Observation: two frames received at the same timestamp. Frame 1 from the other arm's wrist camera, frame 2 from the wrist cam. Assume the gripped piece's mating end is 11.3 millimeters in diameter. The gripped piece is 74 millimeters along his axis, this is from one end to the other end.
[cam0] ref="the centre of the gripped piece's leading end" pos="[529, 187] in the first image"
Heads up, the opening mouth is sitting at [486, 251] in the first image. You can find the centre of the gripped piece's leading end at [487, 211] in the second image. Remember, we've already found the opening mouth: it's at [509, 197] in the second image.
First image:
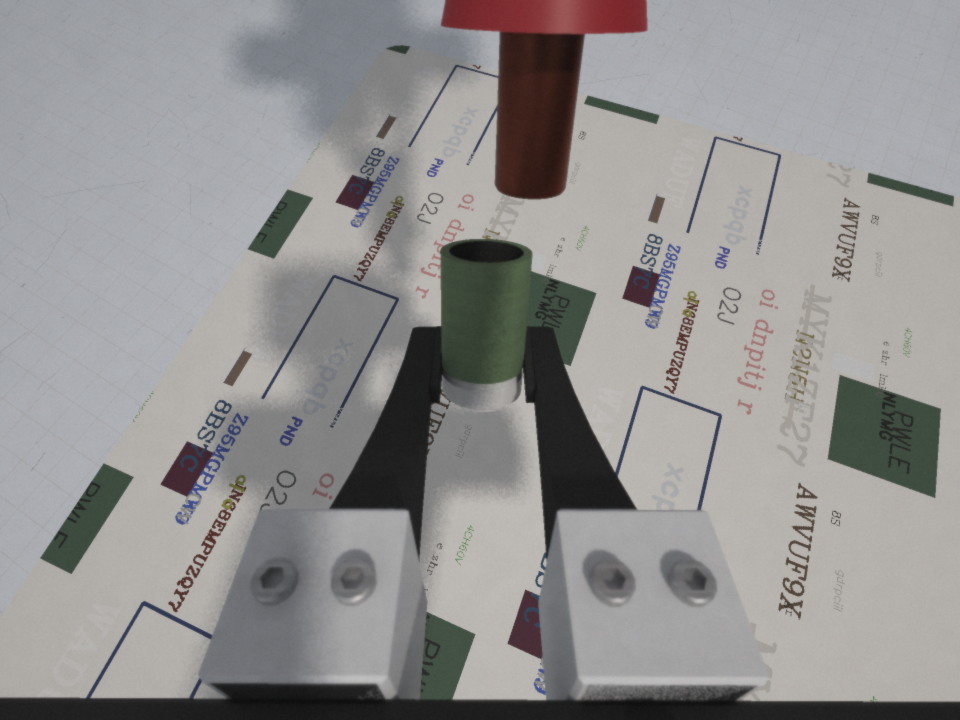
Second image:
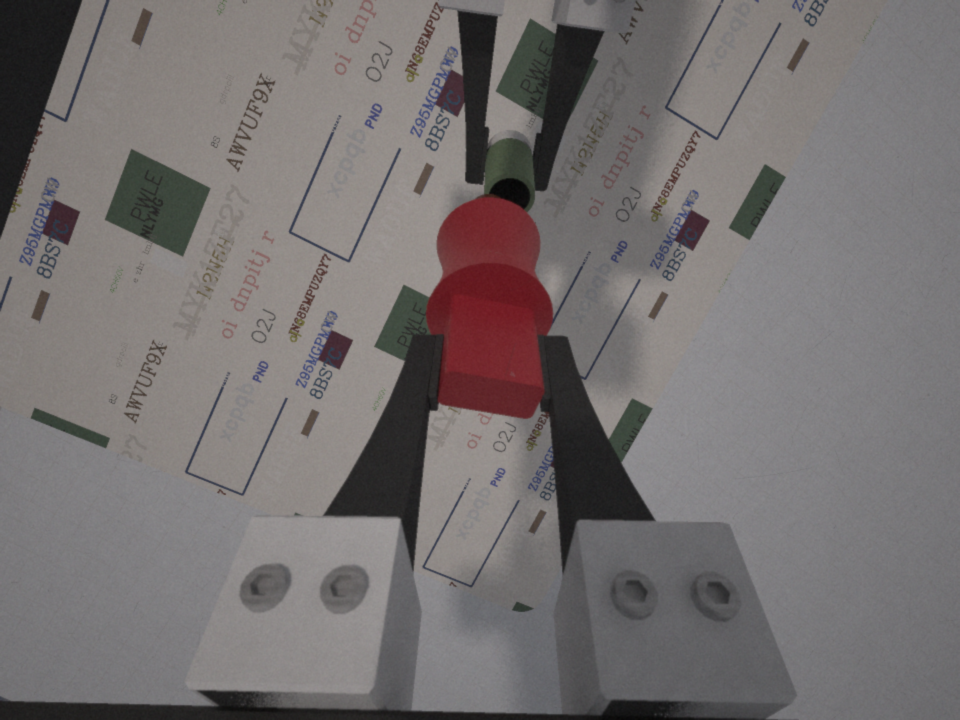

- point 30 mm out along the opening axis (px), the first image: [493, 42]
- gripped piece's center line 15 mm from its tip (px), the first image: [538, 79]
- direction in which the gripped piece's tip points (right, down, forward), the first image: [-0.02, 0.79, 0.61]
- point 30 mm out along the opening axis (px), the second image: [510, 259]
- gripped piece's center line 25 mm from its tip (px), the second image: [488, 255]
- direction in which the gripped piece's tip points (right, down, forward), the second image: [0.01, -0.67, 0.74]
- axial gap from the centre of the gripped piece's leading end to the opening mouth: 10.7 mm
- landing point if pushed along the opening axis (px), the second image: [488, 191]
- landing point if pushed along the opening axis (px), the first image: [524, 253]
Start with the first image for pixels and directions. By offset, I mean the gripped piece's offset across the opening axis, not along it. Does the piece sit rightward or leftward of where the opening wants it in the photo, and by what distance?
Rightward, 6.6 mm
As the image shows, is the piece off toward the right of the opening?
Yes
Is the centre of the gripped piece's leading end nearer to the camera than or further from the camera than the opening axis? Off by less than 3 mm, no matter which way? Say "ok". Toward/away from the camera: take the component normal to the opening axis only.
ok
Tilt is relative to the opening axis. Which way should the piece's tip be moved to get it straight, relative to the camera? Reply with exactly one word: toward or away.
toward
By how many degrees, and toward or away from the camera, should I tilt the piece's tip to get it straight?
8 degrees, toward the camera.
